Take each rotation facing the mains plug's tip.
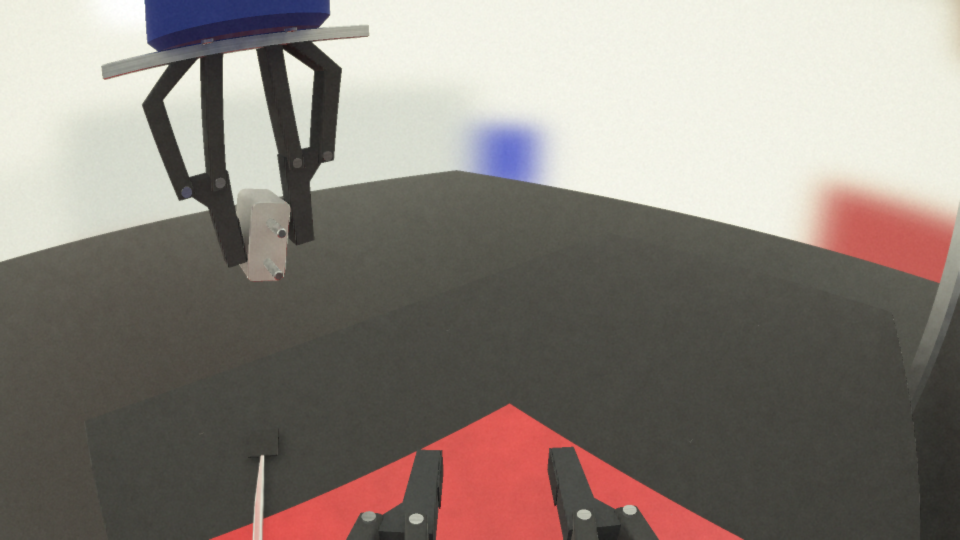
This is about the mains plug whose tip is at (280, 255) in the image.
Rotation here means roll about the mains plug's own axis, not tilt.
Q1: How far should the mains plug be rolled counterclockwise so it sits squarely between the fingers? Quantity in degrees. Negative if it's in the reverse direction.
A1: 15.8
